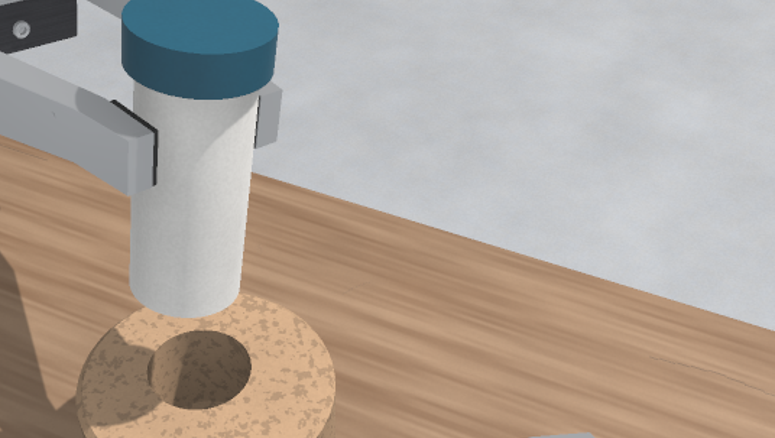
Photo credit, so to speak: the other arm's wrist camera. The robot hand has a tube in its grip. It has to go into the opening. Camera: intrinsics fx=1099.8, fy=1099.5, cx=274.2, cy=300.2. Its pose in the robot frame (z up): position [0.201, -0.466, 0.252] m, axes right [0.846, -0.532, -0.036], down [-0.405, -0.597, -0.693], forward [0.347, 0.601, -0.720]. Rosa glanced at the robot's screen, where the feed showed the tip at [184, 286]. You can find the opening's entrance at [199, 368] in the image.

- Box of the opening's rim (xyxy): [147, 330, 251, 409]
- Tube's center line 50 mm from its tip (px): [195, 101]
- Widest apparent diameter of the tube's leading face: 99 px
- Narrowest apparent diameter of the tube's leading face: 60 px
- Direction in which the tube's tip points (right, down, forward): [-0.10, 0.78, 0.62]
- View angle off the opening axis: 41°
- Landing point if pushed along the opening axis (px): [196, 369]
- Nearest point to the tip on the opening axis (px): [188, 284]
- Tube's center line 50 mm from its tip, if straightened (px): [161, 117]
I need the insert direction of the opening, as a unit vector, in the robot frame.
[0.00, 0.00, -1.00]
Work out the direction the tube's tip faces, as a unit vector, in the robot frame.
[-0.18, -0.04, -0.98]
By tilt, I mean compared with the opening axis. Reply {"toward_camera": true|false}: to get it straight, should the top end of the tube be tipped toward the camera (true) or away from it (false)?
{"toward_camera": true}
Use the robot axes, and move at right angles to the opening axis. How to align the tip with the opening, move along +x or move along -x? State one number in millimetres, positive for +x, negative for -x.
+1
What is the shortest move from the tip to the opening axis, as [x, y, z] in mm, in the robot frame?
[0.9, -0.1, 0.0]
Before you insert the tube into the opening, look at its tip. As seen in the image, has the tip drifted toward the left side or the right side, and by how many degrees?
The left side, 9 degrees
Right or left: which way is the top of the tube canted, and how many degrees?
Right, 9 degrees
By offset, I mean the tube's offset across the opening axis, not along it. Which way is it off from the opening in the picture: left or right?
Left
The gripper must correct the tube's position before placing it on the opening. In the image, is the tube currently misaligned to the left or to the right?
To the left
